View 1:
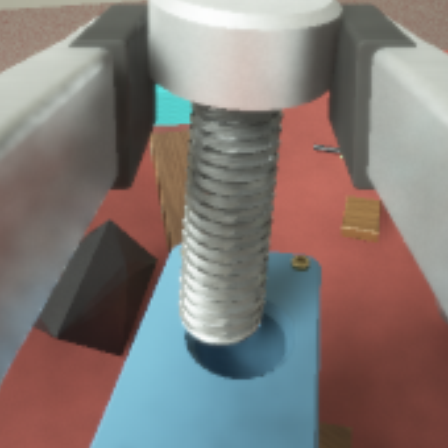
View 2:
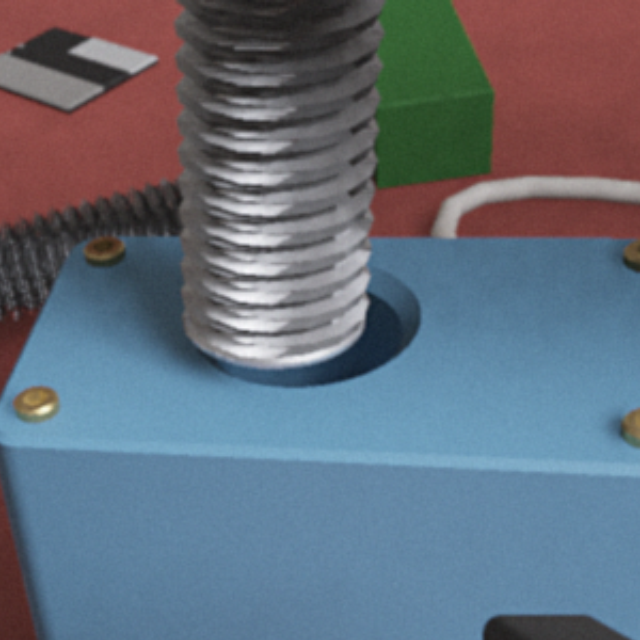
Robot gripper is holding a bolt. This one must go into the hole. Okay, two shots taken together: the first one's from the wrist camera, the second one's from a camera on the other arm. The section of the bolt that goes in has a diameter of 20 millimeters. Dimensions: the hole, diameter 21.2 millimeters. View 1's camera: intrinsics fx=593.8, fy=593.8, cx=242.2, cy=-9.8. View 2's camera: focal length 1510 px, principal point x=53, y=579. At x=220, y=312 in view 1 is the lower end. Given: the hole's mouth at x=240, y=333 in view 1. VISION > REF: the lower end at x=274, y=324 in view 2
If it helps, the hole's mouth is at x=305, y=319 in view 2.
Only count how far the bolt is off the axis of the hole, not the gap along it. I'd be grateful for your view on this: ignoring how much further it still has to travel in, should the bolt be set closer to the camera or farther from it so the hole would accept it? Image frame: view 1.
closer
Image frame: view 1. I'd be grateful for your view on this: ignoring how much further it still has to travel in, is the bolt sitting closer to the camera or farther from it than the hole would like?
farther
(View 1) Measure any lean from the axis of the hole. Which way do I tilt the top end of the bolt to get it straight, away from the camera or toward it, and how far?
Away from the camera, 4 degrees
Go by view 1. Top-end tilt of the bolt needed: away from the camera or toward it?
The top end needs tilting 4° away from the camera.
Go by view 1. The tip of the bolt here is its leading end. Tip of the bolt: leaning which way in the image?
Left
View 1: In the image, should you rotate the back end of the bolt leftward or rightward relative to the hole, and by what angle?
Leftward, 3°
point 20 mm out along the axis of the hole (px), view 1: x=241, y=255
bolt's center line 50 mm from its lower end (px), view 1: x=236, y=117
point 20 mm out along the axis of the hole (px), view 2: x=296, y=156
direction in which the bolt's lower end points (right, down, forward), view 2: [0.08, 0.76, 0.64]
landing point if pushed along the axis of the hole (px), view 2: x=275, y=345
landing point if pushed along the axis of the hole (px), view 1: x=220, y=322
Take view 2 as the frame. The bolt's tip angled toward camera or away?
toward
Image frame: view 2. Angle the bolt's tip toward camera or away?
away
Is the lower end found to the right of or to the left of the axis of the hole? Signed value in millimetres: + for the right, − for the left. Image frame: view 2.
-3
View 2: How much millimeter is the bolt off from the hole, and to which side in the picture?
3 mm to the left
